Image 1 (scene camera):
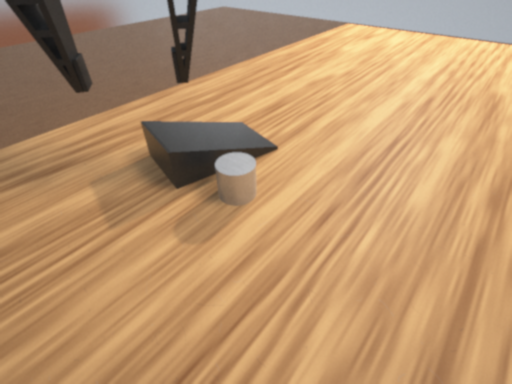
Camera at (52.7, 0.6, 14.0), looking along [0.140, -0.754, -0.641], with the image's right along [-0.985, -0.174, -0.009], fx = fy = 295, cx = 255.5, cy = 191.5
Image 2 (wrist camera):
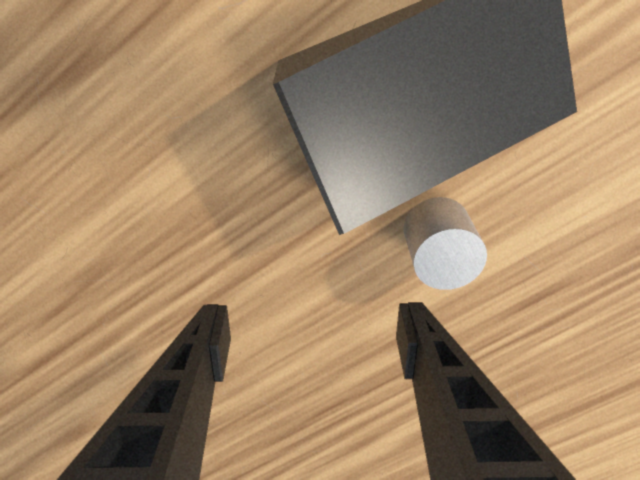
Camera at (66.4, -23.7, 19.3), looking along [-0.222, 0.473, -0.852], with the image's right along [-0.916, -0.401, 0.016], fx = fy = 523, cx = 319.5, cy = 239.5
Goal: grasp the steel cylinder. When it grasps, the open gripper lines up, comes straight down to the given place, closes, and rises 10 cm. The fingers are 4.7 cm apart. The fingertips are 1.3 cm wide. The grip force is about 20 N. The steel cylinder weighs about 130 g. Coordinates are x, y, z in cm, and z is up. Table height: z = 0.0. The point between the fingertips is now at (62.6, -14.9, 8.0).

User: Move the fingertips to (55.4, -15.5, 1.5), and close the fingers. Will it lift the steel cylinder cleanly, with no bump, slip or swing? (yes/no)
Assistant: no

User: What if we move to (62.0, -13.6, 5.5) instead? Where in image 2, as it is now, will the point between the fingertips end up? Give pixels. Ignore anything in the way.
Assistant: (313, 305)

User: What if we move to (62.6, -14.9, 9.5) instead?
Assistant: (313, 358)

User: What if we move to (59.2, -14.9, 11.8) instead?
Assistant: (448, 473)

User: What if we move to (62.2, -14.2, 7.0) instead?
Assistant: (314, 319)

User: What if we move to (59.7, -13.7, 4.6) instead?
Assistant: (373, 307)

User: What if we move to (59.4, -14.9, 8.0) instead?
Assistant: (414, 353)

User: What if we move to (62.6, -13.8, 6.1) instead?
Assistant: (299, 307)

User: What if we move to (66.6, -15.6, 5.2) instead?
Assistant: (199, 205)
